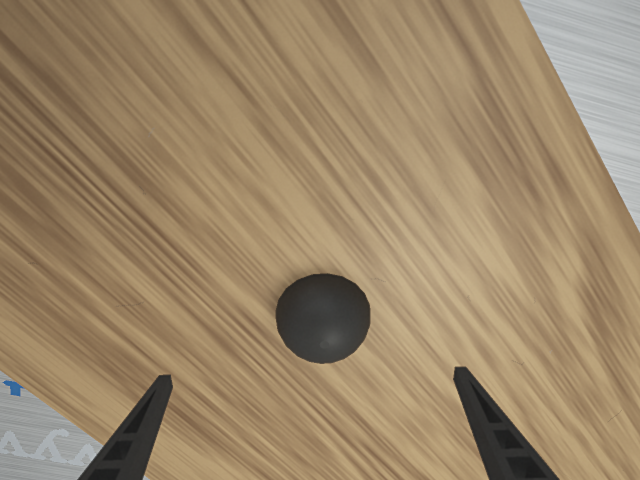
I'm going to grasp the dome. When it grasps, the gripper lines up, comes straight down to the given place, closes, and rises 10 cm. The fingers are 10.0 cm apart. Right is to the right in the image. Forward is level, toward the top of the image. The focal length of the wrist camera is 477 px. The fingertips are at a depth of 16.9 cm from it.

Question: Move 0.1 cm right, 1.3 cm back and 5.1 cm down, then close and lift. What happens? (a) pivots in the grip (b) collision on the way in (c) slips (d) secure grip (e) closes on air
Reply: d

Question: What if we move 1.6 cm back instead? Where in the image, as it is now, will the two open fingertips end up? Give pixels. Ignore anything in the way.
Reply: [177, 414] and [448, 407]

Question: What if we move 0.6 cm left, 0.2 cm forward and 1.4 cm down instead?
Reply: [164, 351] and [427, 344]

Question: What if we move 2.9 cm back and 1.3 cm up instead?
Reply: [173, 469] and [454, 461]

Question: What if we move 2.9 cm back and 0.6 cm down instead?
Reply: [186, 427] and [442, 420]

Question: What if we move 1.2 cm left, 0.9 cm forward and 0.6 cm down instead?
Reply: [139, 349] and [419, 342]

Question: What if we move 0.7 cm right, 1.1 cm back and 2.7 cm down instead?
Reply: [210, 355] and [449, 349]

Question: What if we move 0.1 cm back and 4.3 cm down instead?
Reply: [197, 314] and [426, 308]
